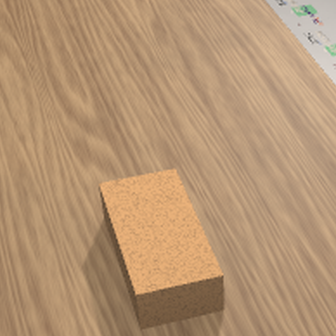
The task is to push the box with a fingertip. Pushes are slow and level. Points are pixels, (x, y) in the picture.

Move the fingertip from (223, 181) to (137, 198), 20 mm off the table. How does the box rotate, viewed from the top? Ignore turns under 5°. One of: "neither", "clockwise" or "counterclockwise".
counterclockwise

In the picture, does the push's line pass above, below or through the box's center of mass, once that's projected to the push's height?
Above it

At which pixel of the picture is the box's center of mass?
(159, 244)

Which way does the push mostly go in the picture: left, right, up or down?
left
